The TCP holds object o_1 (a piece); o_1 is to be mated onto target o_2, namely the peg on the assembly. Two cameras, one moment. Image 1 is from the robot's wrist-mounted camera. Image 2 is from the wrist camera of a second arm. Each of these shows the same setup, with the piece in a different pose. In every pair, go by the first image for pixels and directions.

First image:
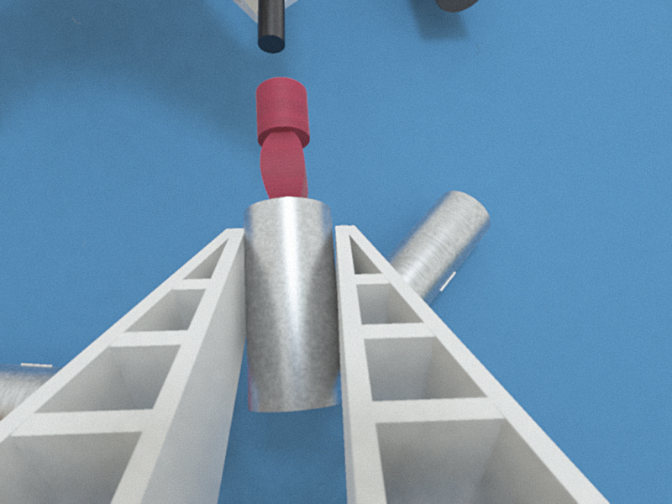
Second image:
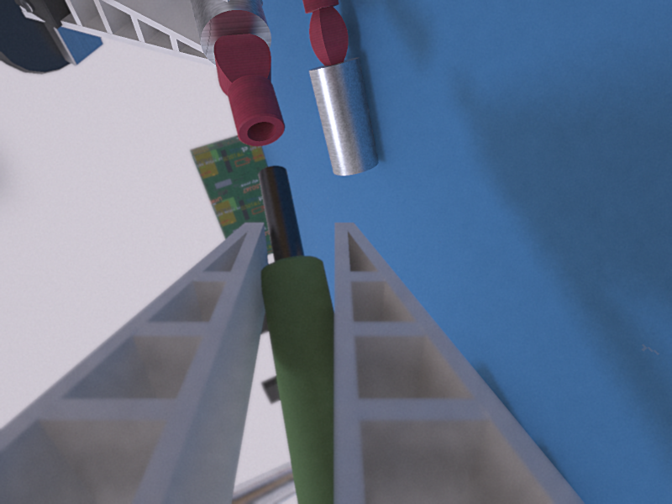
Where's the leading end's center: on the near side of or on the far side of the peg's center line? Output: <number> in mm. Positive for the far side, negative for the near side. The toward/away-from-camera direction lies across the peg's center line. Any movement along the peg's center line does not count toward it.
-0.6
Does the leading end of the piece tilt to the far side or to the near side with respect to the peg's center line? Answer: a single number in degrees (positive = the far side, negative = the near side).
3.8
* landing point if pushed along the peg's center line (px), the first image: (281, 43)

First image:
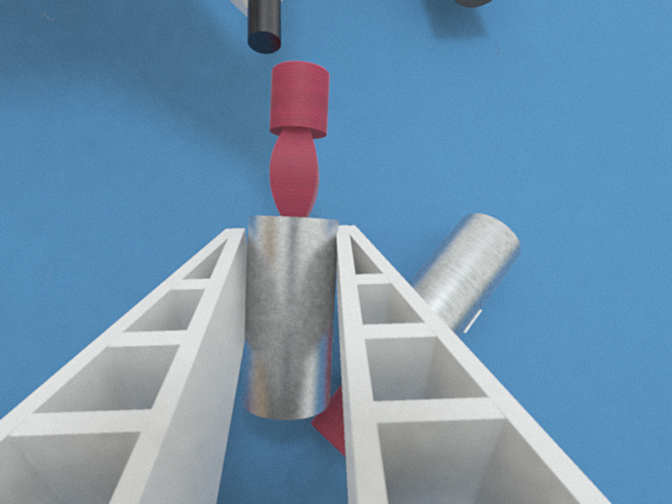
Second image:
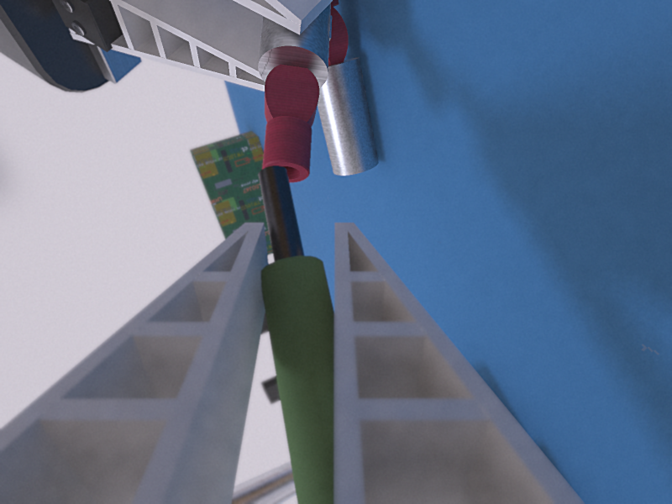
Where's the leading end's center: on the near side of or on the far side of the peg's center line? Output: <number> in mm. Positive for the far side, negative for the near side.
3.0
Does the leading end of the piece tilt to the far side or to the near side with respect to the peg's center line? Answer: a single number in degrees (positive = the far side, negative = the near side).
-14.2
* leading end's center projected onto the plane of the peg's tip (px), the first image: (300, 56)

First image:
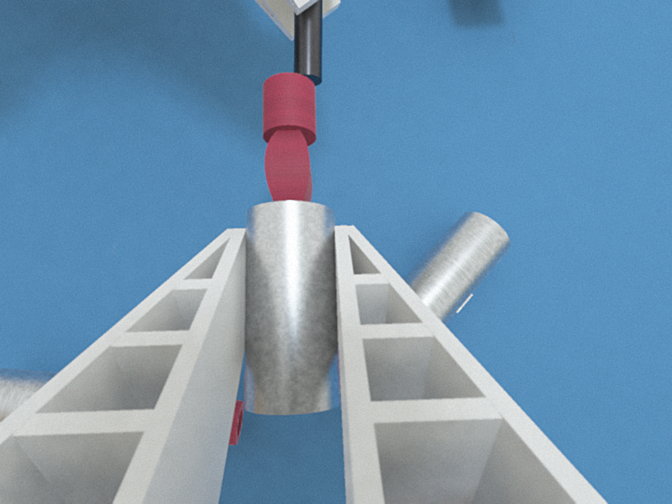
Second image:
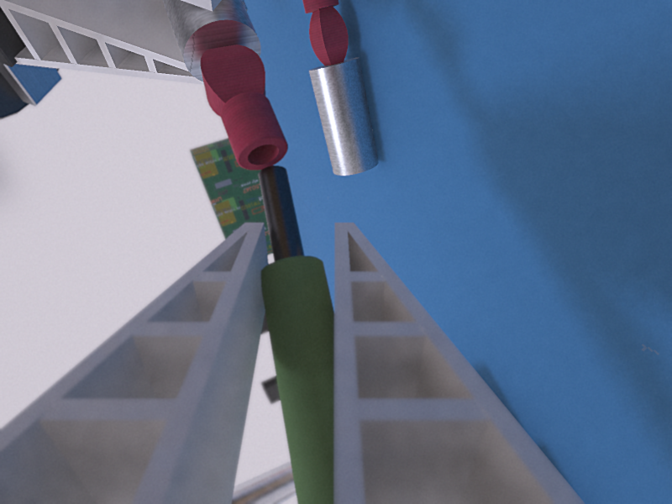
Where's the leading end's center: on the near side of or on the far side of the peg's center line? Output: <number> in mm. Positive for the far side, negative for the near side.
-1.3
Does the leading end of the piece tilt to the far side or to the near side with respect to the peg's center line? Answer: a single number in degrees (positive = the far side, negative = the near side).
9.4
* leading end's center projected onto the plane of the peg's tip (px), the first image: (289, 77)

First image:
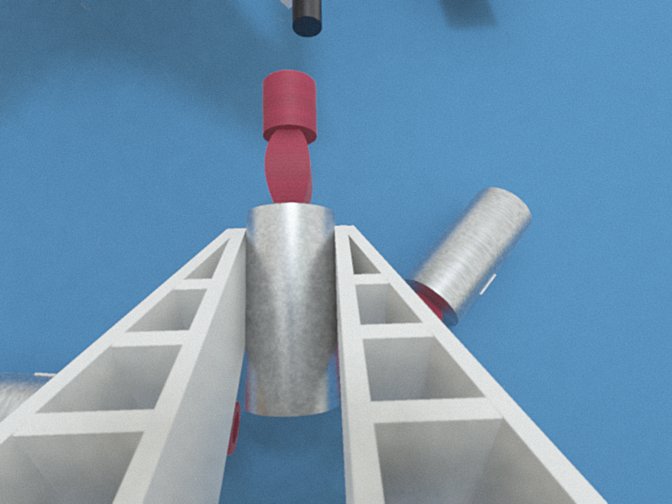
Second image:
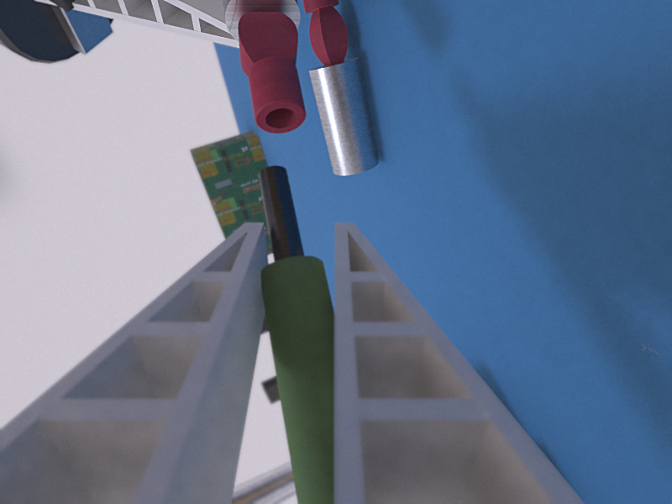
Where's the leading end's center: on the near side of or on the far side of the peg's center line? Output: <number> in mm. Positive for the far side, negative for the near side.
3.6
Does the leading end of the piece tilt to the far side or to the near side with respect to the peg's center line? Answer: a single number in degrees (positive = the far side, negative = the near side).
-1.6
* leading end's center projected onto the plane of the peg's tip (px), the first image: (289, 39)
